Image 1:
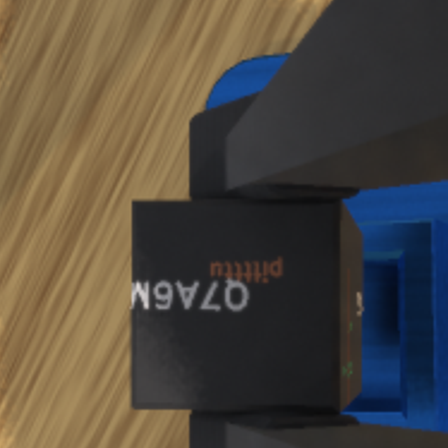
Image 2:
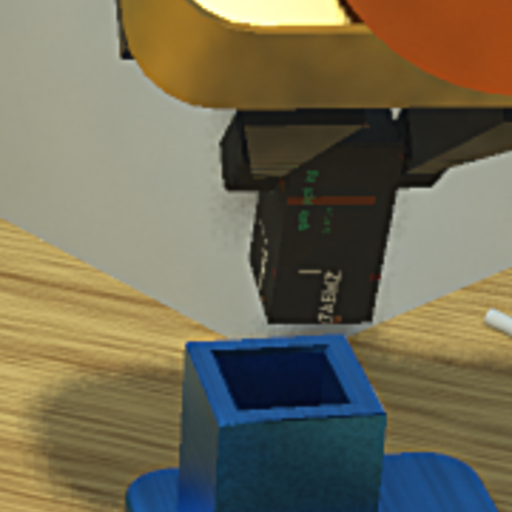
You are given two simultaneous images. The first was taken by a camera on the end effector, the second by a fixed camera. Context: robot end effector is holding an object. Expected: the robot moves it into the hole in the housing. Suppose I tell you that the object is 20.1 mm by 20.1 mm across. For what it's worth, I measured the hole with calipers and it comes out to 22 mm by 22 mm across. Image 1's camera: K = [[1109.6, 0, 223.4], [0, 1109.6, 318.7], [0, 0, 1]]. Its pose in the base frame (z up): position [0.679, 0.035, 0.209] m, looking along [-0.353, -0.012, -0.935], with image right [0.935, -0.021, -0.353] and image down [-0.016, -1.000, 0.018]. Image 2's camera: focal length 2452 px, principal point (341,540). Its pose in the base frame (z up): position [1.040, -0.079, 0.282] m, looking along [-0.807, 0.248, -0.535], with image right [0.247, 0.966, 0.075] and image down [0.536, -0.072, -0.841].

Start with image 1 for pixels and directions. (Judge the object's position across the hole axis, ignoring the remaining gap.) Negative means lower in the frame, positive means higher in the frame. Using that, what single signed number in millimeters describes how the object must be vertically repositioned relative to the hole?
-3.8 mm

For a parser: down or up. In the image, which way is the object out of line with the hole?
up

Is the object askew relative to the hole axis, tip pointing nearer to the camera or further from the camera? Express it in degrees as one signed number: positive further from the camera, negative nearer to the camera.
11

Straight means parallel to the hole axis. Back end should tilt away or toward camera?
away
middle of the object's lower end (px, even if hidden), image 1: (285,312)
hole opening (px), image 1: (323,336)
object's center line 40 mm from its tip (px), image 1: (234,304)
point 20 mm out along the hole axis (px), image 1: (281,342)
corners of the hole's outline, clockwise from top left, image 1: (250,263), (396,258), (399,413), (253,411)
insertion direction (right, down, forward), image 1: [0.35, -0.02, 0.94]
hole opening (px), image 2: (284,376)
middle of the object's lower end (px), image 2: (309,293)
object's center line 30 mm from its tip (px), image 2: (331,162)
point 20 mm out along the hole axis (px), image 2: (290,284)
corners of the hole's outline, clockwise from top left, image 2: (217,352), (325,346), (352,401), (240,407)
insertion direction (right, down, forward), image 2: [-0.07, 0.84, 0.54]
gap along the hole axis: 17.7 mm
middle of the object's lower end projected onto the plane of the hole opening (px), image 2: (302,375)
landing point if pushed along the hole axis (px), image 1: (321,310)
